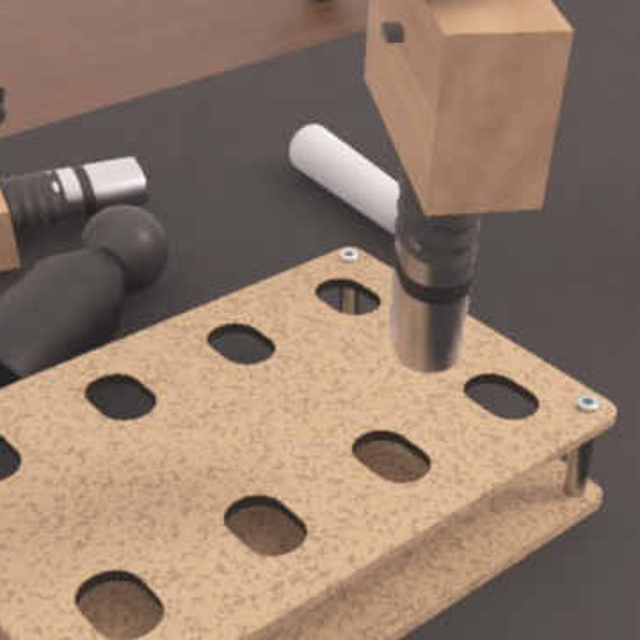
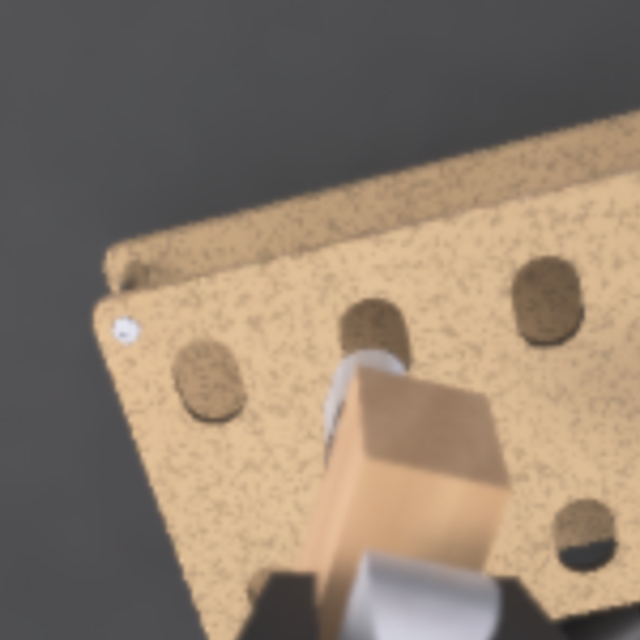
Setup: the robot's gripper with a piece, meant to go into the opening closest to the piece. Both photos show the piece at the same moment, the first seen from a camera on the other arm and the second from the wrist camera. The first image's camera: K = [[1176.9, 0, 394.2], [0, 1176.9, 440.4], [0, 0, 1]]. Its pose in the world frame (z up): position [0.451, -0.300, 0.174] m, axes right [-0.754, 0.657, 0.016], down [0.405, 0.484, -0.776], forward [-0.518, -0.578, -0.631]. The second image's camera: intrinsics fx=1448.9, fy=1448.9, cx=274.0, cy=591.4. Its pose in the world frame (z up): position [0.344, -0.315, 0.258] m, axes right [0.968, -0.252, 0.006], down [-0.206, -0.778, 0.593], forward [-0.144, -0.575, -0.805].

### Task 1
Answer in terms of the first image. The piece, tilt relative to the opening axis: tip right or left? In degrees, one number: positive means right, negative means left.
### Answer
-3

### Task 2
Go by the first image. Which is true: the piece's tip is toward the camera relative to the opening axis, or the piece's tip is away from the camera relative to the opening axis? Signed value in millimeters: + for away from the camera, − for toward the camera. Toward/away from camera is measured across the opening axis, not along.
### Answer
-2.5

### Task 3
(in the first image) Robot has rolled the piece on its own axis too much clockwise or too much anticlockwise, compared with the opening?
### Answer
clockwise

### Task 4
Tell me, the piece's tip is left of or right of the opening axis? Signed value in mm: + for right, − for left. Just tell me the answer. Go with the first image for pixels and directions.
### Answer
+5.5

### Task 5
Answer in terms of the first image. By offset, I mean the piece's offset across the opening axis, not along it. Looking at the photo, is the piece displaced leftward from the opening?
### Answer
No

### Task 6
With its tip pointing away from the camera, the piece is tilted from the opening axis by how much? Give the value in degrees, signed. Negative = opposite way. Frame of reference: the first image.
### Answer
+4

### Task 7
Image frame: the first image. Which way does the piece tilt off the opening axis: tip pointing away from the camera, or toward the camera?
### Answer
Away
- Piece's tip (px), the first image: (423, 344)
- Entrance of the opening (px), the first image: (391, 456)
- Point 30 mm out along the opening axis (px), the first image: (393, 328)
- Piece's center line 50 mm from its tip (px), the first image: (453, 82)
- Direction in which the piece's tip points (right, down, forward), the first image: [-0.07, 0.73, 0.68]
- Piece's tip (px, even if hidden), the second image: (364, 397)
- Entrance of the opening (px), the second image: (375, 343)
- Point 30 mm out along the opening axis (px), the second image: (387, 428)
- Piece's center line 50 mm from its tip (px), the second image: (380, 556)
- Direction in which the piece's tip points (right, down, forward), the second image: [0.01, -0.52, 0.85]
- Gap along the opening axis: 28.4 mm
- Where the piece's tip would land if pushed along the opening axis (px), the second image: (355, 319)
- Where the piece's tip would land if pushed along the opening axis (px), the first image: (418, 464)

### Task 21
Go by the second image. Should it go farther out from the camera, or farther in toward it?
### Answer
Farther out from the camera, 5.2 mm.
